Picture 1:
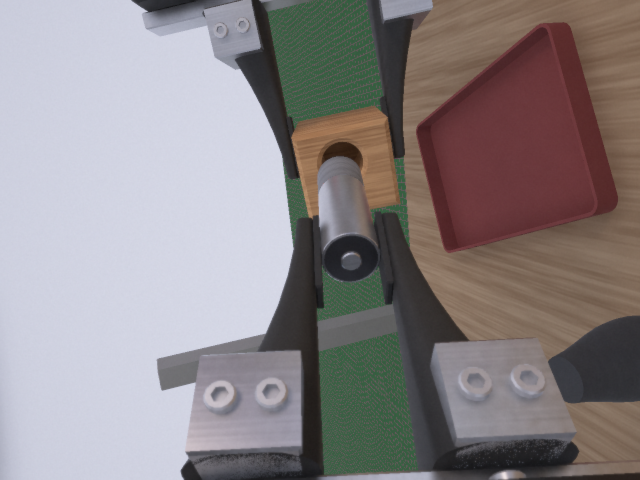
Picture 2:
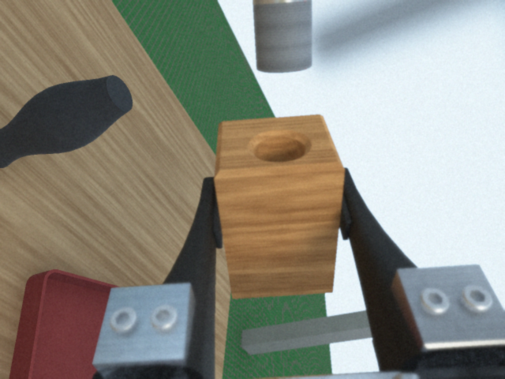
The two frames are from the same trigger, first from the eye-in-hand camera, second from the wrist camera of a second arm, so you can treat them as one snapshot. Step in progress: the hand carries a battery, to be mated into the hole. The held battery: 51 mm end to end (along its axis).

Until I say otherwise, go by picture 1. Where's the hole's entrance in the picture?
(342, 163)

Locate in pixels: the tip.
(339, 176)

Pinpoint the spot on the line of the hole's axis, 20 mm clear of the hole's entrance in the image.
(344, 175)

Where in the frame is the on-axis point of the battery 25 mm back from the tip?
(344, 211)

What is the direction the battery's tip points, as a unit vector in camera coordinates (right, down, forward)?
[-0.01, -0.52, 0.86]

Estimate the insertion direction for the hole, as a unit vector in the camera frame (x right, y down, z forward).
[0.02, -0.35, 0.94]

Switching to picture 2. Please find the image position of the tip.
(284, 68)

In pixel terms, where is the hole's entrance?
(279, 144)

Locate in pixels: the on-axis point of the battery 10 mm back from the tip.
(282, 26)

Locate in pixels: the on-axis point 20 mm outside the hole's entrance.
(277, 79)

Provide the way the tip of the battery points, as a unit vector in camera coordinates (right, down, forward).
[0.07, 0.89, 0.45]

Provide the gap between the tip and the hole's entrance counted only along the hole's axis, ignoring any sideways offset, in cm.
2.28

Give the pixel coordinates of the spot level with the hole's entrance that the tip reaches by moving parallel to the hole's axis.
(285, 145)

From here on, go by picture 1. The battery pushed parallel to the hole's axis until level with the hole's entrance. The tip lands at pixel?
(337, 163)

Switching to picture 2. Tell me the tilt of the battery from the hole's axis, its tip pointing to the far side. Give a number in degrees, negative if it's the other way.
-10.8

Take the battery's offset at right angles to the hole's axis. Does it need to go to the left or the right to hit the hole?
left

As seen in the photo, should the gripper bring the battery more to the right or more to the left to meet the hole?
It should bring it more to the left.

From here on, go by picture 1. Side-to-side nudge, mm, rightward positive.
1.7 mm

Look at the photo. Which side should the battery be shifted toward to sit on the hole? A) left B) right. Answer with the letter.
B
